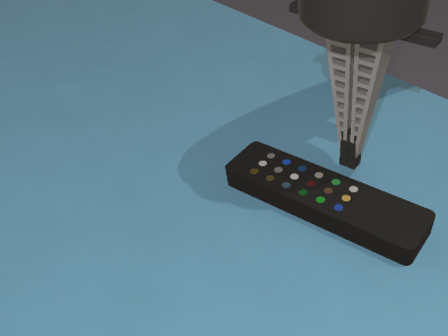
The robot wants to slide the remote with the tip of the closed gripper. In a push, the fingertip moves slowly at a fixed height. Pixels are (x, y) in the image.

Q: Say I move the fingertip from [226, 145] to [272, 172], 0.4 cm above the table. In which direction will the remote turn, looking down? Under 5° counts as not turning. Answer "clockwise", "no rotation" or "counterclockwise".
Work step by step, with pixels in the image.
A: In the image, it goes mostly right.
The center of mass is at [323, 197].
The push's line passes through the center of mass.
Pushing right, through the center of mass, slides it with almost no turn.
Answer: no rotation
